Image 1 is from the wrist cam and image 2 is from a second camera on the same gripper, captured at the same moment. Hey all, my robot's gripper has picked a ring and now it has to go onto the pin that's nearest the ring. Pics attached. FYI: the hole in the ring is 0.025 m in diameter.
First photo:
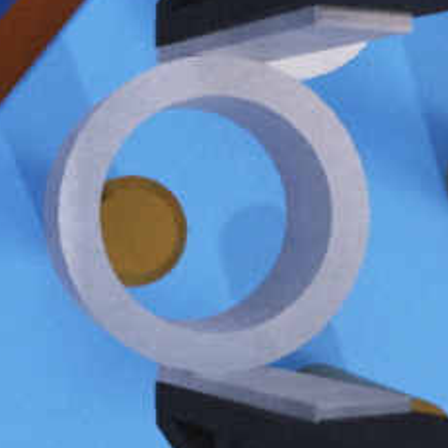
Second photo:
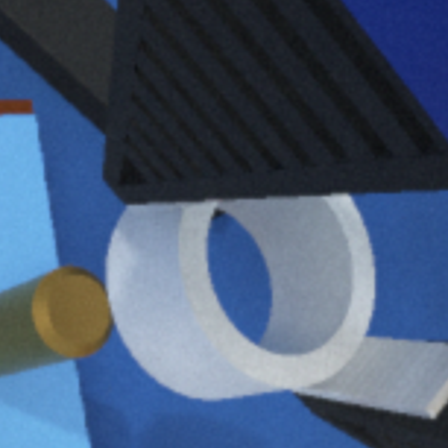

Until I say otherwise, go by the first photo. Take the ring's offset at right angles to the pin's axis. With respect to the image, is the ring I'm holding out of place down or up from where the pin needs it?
up
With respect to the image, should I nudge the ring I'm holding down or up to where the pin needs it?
down
